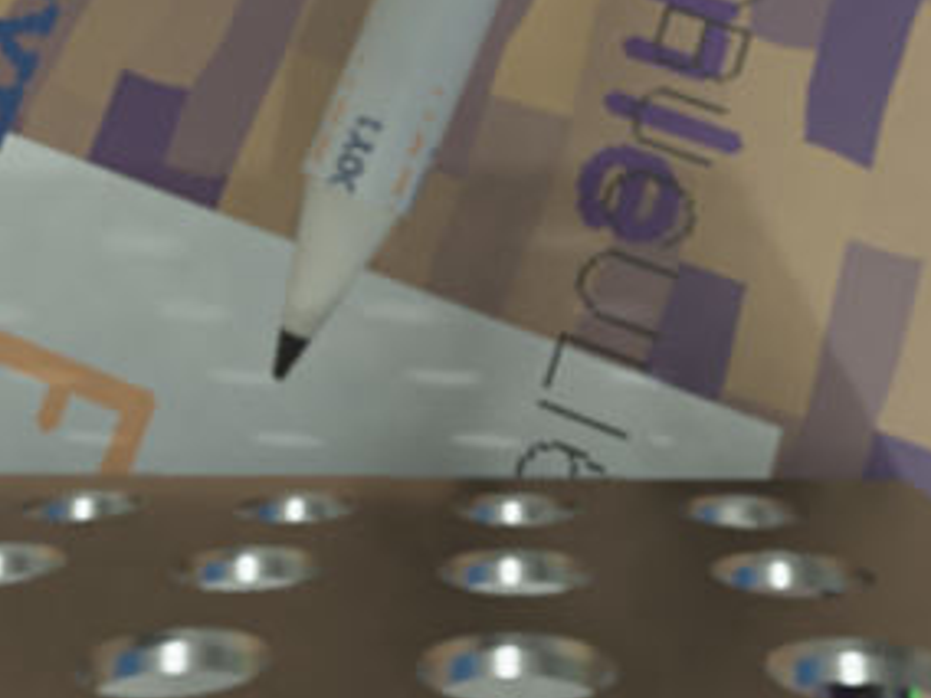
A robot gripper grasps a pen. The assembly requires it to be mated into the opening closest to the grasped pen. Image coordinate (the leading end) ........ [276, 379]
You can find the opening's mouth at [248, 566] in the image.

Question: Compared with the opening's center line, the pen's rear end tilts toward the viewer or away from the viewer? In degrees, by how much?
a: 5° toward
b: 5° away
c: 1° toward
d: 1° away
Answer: a
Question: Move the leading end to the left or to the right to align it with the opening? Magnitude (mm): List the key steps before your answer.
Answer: Leading end at [276, 379], opening at [248, 566]
Gap along the axis ≈ 13.4 mm
Pushed straight in, it lands at [272, 567]
Its miss has a component of 24.2 px to the right
Scale that way ≈ 13.34 px/mm
Offset = 24.2 / 13.34 = 1.8 mm
=> Left, 1.8 mm
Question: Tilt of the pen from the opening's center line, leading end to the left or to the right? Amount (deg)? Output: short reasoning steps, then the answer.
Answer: Leading end at [276, 379]
20 mm back along its center line: [377, 140]
If it were straight, that would be at [282, 121]
The difference has a component of 94.2 px to the right
At about 12.21 px/mm, that's 94.2 / 12.21 = 7.7 mm
Its rear end leans asin(7.7 / 20) = 23° that way, so its leading end points to the left
=> Left, 23°
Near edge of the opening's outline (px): [247, 586]
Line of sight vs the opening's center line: 76°
